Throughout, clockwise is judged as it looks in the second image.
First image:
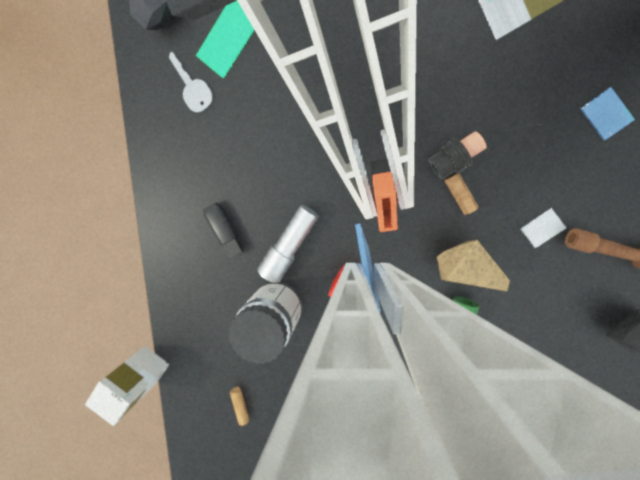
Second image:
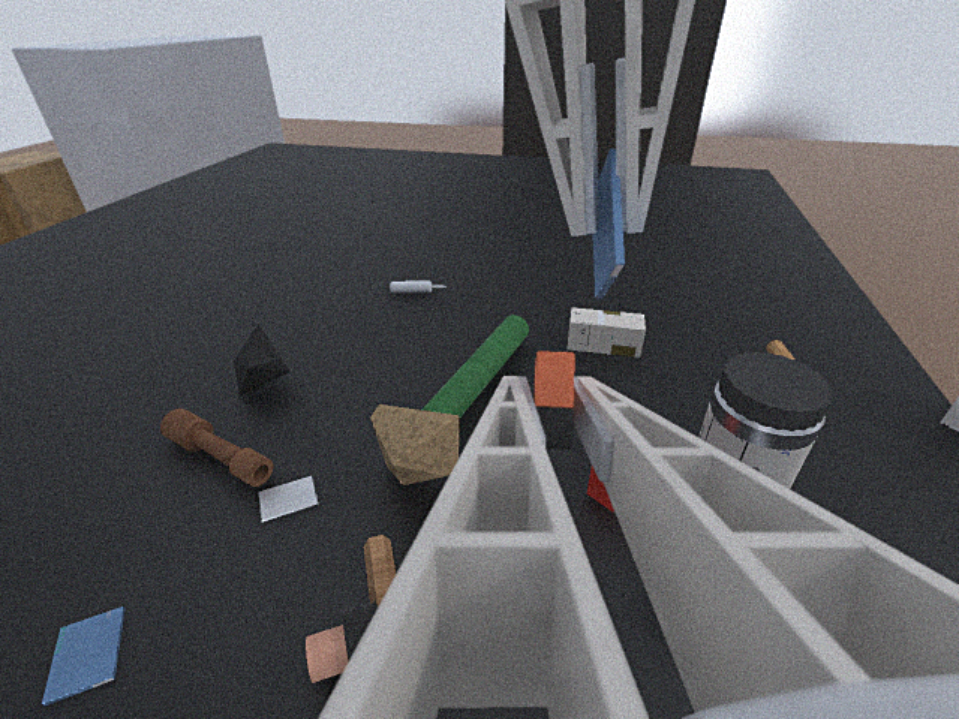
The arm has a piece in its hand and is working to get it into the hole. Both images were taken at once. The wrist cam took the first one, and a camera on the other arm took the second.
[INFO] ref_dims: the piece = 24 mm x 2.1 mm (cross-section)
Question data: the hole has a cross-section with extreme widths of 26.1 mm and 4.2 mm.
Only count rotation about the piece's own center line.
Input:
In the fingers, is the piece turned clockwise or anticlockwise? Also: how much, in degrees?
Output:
17° clockwise
